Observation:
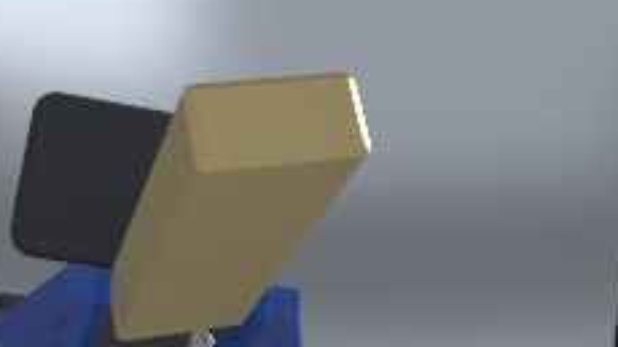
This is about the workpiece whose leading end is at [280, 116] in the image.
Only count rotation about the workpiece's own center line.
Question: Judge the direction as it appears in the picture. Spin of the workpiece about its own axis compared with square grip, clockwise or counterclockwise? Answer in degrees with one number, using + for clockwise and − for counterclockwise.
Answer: -13.7

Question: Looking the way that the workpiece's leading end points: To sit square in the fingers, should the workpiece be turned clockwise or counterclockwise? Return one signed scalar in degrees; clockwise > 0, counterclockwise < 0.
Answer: -13.7
